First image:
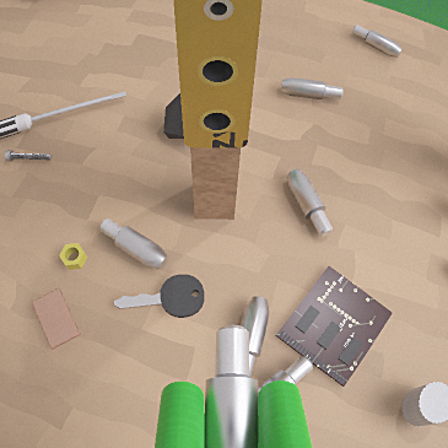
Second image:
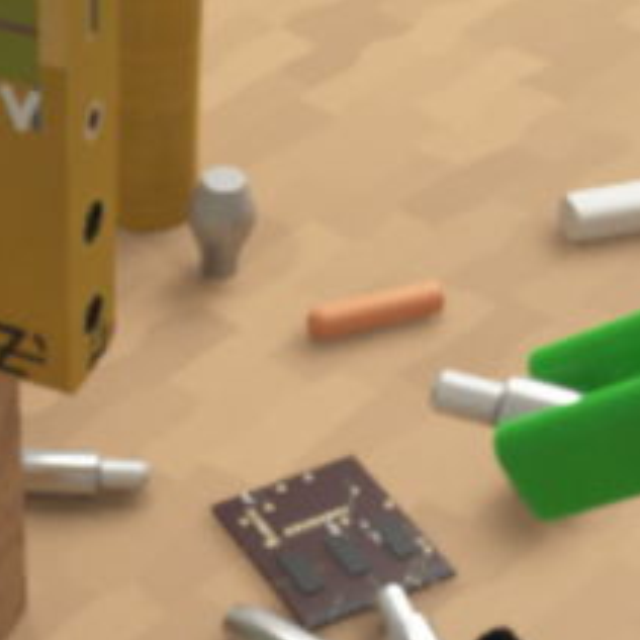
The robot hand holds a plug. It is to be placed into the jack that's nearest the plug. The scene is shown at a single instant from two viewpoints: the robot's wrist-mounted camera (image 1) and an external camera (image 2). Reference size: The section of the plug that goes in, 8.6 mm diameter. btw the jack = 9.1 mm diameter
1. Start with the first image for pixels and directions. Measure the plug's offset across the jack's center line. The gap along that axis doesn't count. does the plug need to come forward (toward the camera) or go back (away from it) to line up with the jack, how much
back, 1 mm
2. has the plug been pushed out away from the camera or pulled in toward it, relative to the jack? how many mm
pulled in toward the camera, 1 mm
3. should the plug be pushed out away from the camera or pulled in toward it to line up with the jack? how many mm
pushed out away from the camera, 1 mm
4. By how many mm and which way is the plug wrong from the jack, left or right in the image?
4 mm right
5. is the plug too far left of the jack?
no
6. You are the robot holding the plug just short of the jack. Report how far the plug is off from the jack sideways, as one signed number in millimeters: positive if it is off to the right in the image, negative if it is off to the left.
+4 mm
